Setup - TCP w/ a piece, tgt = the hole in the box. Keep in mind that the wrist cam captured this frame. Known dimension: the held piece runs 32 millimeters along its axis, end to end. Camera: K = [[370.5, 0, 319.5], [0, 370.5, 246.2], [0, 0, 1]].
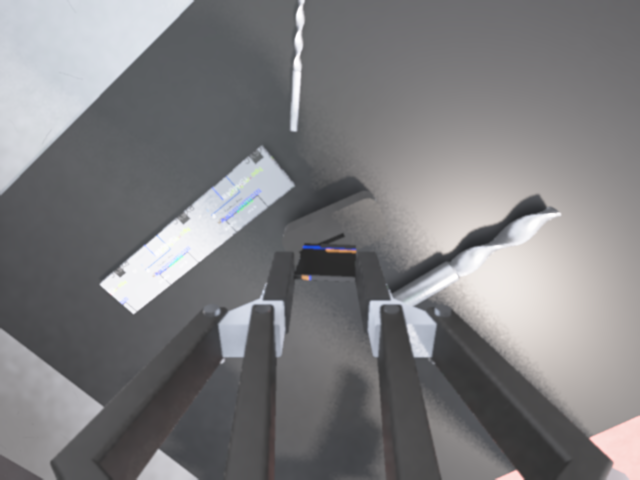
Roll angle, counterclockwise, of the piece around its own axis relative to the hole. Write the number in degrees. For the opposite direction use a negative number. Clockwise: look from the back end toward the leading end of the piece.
-25

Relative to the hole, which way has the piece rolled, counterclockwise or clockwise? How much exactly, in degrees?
25° clockwise

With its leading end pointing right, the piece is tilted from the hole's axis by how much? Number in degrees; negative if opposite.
5

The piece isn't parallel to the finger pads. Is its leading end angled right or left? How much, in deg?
6° right

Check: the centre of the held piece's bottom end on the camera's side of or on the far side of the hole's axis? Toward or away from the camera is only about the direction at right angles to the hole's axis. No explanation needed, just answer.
Camera's side

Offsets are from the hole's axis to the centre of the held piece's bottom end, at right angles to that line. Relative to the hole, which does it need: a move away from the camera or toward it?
away
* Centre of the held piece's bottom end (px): [330, 245]
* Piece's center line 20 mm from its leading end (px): [326, 264]
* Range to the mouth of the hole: 18.3 cm
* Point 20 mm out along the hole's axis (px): [321, 261]
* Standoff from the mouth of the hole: 10.4 mm
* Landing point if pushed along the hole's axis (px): [329, 237]
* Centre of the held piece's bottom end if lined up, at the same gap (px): [321, 252]
